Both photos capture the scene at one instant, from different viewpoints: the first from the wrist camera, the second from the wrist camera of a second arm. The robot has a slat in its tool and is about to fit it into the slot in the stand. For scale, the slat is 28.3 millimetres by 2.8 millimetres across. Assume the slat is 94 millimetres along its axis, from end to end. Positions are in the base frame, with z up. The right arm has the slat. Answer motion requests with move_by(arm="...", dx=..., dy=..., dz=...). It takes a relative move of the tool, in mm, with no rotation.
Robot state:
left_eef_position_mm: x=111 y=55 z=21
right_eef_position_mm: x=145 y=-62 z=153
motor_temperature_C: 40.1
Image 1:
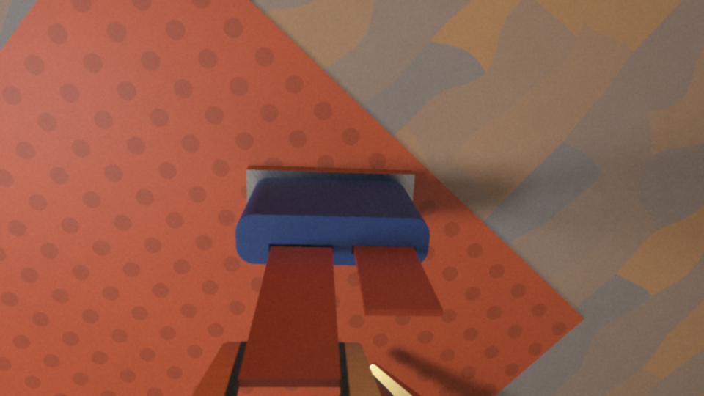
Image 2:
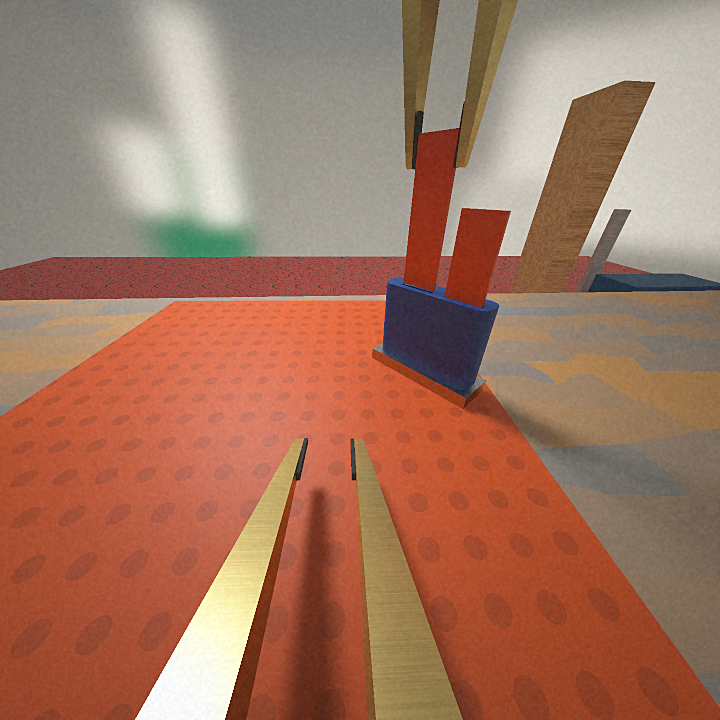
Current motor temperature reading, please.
40.1 C
